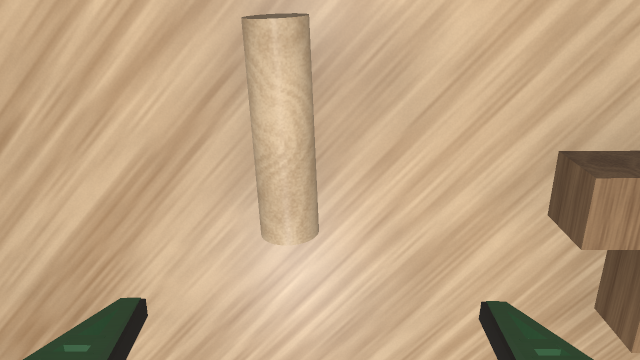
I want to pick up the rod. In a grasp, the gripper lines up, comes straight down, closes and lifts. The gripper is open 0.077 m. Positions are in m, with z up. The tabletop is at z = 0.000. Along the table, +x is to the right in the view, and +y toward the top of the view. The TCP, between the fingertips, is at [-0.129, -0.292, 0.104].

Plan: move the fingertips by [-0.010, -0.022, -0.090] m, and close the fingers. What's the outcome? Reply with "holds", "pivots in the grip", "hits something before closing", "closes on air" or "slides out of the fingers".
holds
